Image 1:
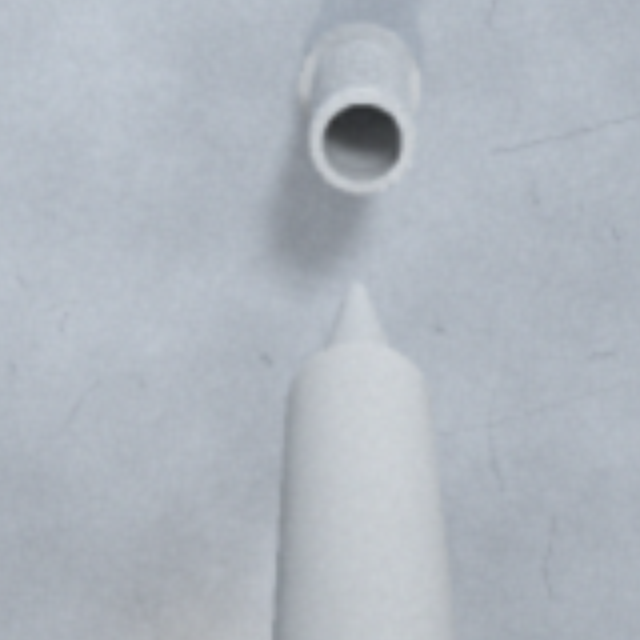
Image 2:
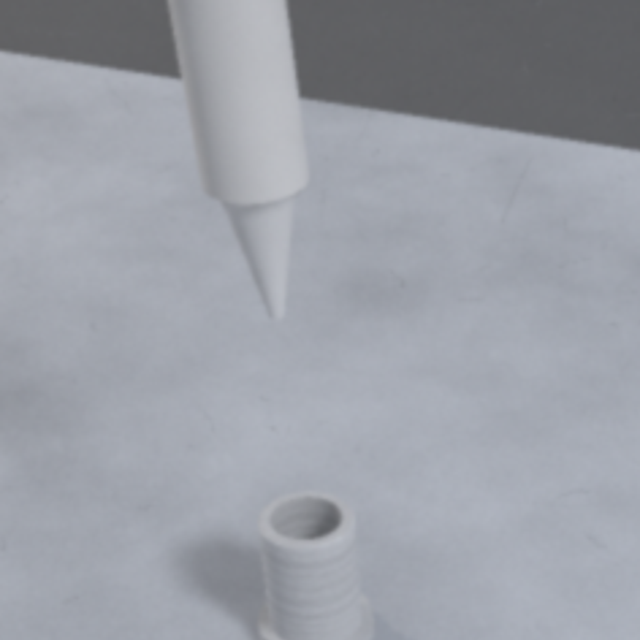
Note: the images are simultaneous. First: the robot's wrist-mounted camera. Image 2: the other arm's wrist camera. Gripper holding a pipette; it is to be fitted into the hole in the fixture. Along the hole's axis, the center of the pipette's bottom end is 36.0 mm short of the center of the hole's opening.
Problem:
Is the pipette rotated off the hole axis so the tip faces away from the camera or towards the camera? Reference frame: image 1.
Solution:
towards
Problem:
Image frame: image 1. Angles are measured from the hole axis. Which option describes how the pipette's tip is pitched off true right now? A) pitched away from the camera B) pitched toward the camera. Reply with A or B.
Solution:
B
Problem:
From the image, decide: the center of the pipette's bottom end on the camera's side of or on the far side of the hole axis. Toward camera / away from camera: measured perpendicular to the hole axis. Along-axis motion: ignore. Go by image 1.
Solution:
far side
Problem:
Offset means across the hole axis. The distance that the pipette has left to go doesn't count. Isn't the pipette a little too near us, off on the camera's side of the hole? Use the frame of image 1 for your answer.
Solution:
No
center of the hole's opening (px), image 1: (362, 142)
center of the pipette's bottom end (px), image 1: (356, 290)
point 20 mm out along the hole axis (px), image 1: (365, 205)
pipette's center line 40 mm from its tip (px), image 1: (361, 545)
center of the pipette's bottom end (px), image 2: (276, 315)
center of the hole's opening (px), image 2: (306, 518)
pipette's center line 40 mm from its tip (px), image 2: (235, 50)
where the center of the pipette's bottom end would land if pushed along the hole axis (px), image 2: (295, 508)
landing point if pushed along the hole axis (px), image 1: (352, 162)
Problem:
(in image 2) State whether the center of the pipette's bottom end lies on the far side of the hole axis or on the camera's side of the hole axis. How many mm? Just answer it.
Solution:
far side, 2.9 mm
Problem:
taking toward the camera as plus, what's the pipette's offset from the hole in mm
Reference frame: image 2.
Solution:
-2.9 mm
